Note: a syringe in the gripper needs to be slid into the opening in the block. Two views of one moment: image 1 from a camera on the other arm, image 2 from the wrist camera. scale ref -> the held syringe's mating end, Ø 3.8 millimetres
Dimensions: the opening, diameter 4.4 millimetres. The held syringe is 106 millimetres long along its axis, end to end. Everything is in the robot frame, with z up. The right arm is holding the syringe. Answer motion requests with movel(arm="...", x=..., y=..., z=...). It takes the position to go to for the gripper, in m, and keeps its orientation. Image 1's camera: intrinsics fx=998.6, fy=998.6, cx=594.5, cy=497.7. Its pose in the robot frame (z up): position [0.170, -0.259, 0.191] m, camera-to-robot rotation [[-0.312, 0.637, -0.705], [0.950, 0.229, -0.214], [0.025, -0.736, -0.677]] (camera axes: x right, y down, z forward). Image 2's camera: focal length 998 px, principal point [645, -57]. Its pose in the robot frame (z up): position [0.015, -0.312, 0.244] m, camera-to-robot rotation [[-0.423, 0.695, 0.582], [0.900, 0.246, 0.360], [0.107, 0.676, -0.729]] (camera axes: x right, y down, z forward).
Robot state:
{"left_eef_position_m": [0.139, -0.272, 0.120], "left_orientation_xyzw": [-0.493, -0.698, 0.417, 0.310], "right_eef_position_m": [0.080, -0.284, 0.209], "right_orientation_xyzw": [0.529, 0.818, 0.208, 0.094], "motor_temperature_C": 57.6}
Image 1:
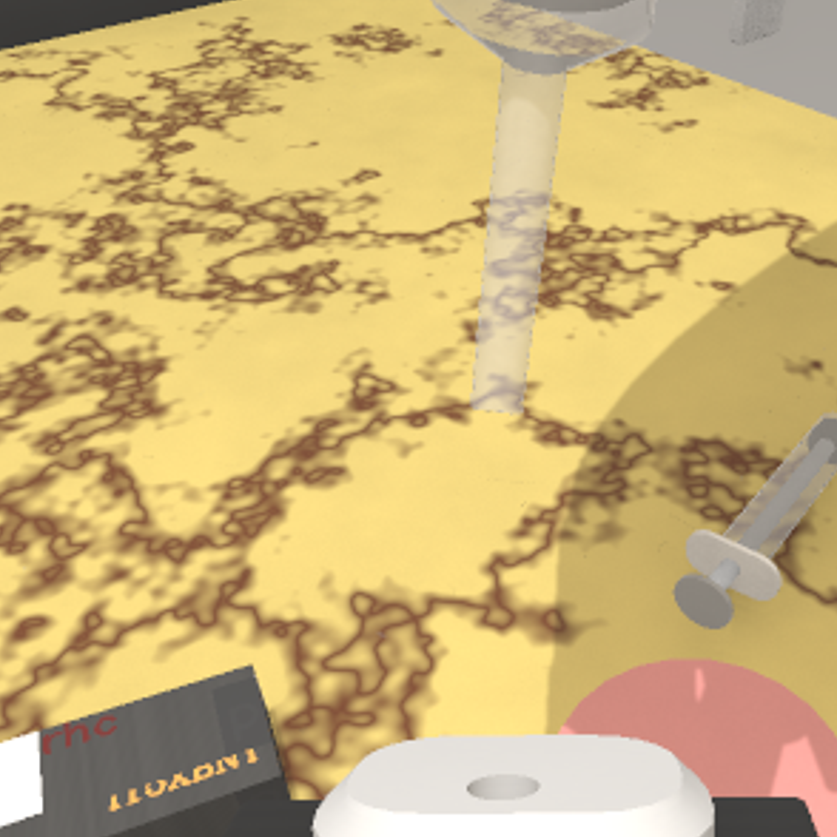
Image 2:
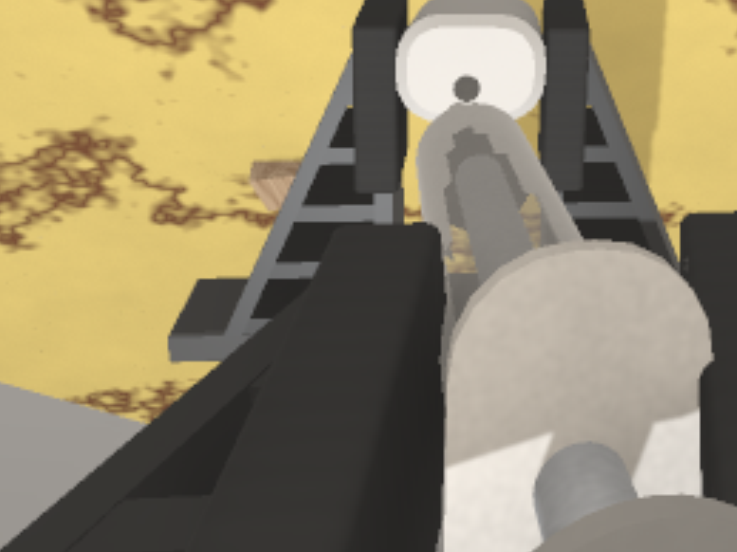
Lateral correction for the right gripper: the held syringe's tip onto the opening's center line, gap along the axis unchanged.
movel(arm="right", x=0.081, y=-0.283, z=0.210)
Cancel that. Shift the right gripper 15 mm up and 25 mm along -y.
movel(arm="right", x=0.080, y=-0.309, z=0.224)
